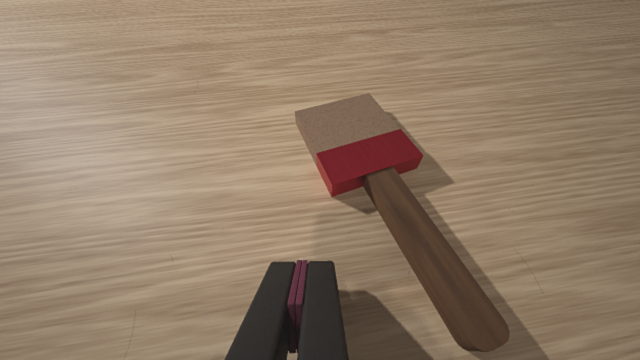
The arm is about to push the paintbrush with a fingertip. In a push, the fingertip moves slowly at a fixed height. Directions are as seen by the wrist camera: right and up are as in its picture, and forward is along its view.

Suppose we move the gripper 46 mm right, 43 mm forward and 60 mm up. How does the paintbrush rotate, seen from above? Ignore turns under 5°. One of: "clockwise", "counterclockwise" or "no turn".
no turn

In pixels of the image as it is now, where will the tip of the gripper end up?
(377, 158)

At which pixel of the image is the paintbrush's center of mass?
(371, 166)
